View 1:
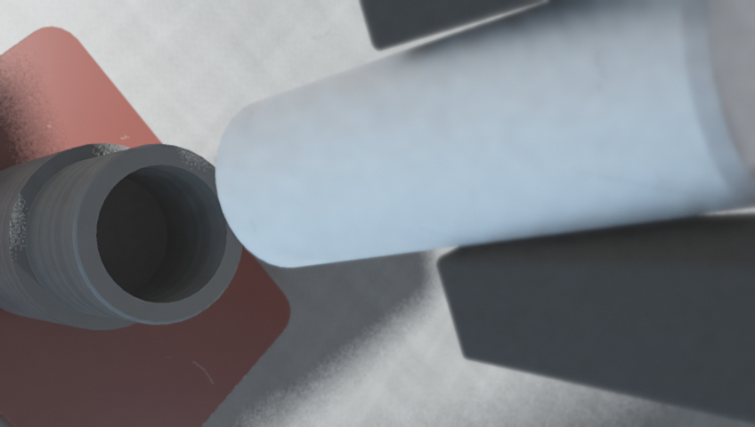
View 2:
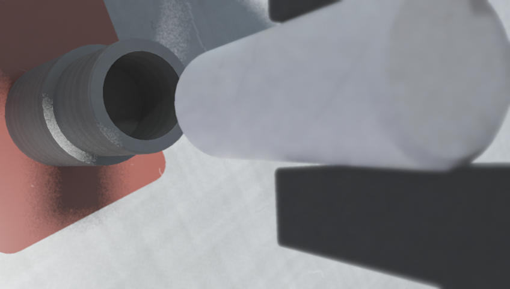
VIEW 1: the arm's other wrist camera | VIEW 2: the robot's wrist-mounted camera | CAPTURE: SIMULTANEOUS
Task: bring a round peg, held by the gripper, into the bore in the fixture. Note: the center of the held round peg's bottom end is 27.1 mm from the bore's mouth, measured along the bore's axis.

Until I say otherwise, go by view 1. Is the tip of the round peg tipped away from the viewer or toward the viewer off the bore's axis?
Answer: Toward
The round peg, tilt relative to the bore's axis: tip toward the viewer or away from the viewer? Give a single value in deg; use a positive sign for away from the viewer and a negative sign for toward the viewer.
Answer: -10
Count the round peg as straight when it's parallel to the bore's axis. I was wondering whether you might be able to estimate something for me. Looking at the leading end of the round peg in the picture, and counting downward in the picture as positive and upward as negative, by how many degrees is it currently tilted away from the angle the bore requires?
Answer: +5°
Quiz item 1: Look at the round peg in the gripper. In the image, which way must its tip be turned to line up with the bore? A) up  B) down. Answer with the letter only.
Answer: A
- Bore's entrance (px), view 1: (165, 233)
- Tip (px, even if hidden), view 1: (278, 184)
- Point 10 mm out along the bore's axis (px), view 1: (202, 232)
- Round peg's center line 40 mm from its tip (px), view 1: (683, 89)
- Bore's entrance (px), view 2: (145, 95)
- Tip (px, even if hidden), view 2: (223, 104)
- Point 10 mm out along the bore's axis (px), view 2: (171, 89)
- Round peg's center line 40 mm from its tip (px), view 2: (415, 75)
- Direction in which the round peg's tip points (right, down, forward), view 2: [-0.47, 0.00, 0.88]
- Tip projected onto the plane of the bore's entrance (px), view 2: (141, 117)
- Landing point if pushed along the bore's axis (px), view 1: (160, 198)
